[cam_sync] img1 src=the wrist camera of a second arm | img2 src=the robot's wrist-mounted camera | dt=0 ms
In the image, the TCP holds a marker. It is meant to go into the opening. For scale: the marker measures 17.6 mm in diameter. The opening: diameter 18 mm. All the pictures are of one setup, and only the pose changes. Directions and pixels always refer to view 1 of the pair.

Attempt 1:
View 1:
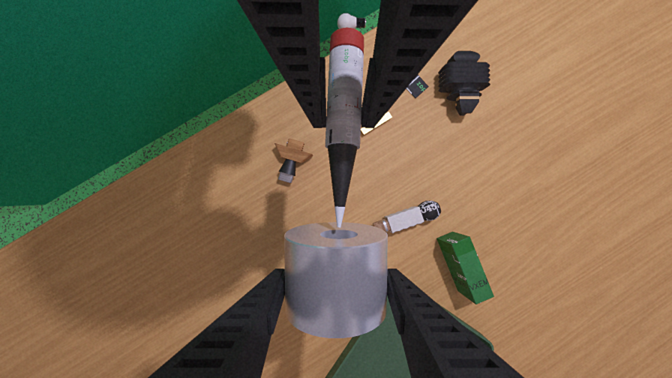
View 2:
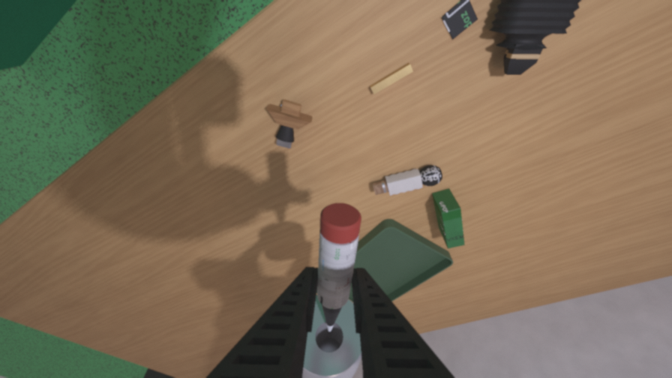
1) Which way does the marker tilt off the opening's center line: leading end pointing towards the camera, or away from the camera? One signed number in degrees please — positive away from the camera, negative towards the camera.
-8.3
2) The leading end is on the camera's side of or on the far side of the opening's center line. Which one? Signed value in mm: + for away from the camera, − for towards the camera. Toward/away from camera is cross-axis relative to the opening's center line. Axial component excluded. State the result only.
2.7
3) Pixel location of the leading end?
(338, 227)
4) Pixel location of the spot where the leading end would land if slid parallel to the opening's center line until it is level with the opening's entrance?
(338, 232)

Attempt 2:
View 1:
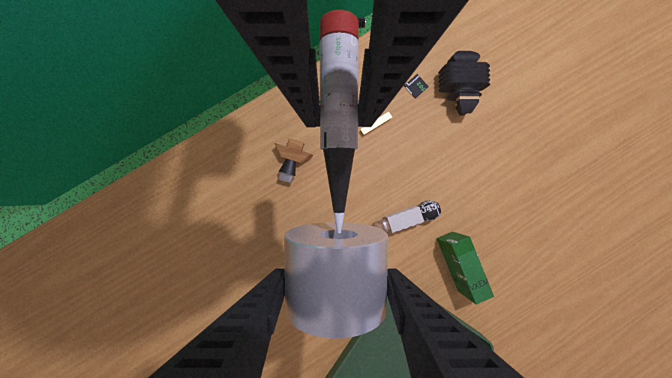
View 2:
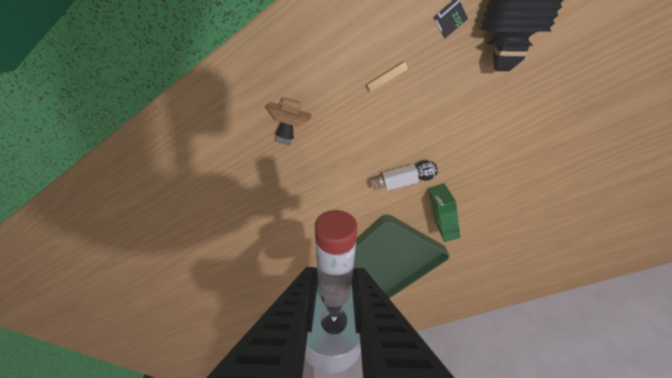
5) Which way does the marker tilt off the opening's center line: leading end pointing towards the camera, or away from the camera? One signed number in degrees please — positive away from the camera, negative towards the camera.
0.0
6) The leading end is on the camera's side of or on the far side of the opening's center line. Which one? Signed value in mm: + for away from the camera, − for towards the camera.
0.0
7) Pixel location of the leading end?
(338, 232)
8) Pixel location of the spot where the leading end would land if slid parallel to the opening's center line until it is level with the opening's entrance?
(338, 234)
